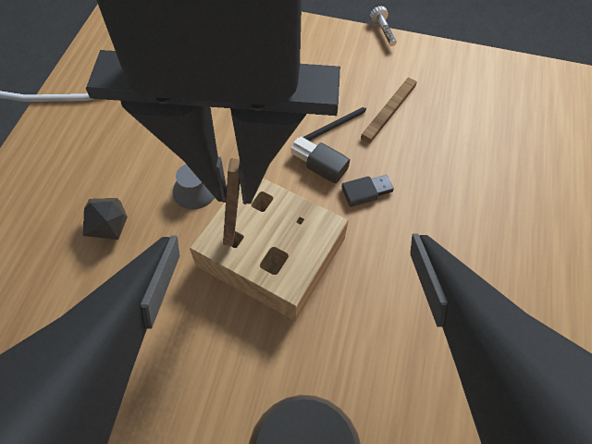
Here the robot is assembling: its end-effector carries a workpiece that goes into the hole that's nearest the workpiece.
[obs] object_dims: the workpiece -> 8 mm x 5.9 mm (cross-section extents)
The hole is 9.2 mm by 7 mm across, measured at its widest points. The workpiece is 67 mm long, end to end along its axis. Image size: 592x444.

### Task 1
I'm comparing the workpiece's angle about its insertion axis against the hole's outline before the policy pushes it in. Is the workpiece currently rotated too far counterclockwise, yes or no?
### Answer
Yes.
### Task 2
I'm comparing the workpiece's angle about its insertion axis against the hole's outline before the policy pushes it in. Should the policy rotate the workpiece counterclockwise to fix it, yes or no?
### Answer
No.
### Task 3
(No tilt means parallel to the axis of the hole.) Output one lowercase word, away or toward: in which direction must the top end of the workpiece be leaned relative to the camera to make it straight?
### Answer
toward
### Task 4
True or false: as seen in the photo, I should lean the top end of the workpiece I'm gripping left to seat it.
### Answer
True
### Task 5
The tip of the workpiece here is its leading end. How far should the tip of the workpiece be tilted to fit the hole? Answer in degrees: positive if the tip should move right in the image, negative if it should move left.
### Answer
+9°
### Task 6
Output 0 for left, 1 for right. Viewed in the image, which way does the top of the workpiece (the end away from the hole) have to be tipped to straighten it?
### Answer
0
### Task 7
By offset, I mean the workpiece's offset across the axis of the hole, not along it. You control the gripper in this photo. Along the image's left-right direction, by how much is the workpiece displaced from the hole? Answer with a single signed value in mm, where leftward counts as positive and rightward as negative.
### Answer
+3.4 mm
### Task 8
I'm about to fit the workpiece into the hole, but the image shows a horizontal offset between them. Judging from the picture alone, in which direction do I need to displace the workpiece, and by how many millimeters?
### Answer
Right, 3.4 mm.
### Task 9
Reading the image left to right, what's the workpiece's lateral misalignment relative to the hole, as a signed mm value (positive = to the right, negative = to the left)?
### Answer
-3.4 mm
